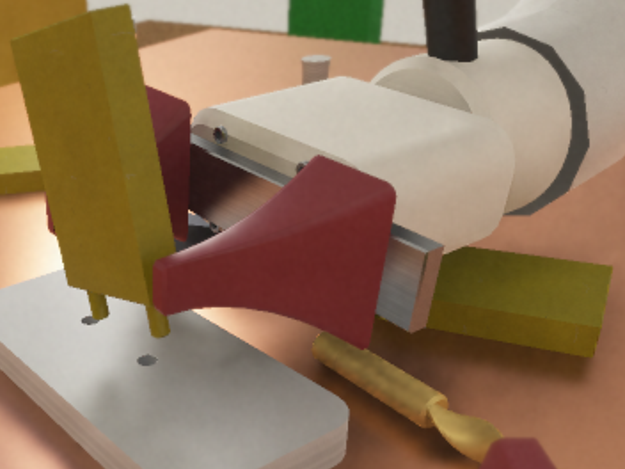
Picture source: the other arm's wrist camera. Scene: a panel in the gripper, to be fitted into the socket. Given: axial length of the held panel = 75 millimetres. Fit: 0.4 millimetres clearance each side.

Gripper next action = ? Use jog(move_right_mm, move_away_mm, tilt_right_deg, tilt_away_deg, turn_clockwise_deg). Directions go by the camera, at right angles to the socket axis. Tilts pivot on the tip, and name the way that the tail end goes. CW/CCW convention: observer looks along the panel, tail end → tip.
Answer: jog(-3.6, 17.3, 7, -12, 0)

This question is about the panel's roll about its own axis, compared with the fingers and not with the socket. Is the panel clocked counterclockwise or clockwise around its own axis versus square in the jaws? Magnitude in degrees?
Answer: 0°

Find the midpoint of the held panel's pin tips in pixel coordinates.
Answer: (129, 326)

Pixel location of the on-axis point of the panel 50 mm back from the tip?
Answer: (87, 132)

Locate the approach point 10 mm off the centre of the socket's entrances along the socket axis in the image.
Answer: (114, 308)

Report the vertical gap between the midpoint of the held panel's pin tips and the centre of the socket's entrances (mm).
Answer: 13.6 mm

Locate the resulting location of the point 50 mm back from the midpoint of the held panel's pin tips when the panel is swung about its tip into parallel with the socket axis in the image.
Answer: (114, 135)

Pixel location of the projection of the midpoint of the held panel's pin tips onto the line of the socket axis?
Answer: (113, 297)

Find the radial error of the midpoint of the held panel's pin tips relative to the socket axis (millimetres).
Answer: 17.7 mm
